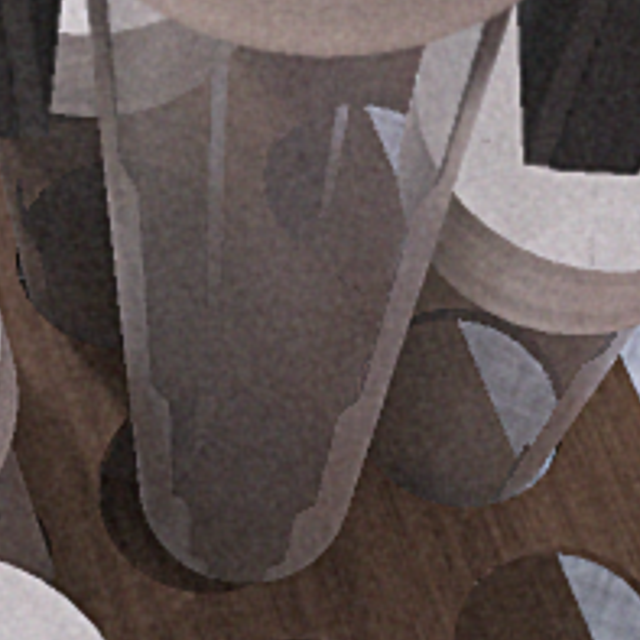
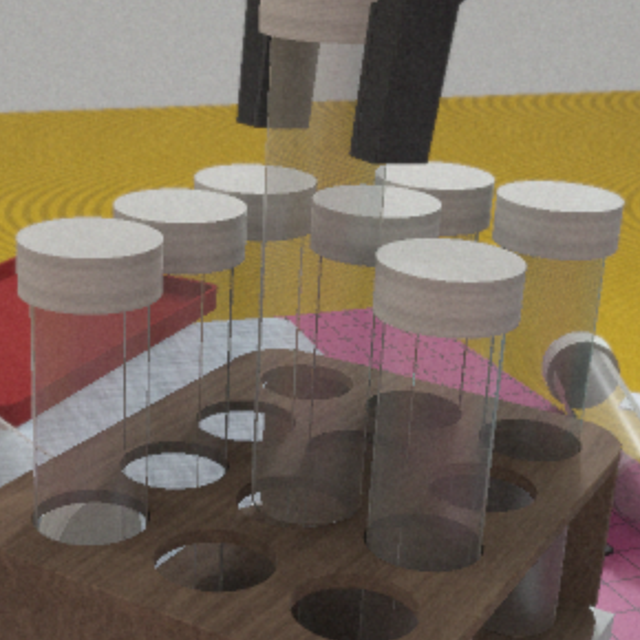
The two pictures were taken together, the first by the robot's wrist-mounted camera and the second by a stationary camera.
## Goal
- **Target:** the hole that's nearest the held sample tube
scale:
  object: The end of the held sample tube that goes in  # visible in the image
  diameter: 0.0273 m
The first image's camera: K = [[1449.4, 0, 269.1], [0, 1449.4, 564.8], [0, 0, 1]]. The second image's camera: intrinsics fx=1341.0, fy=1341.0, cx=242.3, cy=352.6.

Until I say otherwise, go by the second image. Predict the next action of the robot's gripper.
Move the held sample tube 3.2 mm to the left and 3.7 mm further from the camera. Then slide it straight in.
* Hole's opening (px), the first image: [207, 487]
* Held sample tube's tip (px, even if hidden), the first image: [245, 484]
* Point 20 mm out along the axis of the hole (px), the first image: [209, 432]
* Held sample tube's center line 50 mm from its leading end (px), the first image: [262, 316]
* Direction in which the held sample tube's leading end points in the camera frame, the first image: [-0.05, 0.27, 0.96]
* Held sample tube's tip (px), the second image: [305, 501]
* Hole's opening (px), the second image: [292, 500]
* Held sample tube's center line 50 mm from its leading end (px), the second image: [317, 312]
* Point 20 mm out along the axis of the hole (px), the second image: [296, 428]
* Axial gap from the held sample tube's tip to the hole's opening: 1.8 mm
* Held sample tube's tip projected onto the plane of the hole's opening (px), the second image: [305, 508]
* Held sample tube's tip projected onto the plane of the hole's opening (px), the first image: [244, 488]
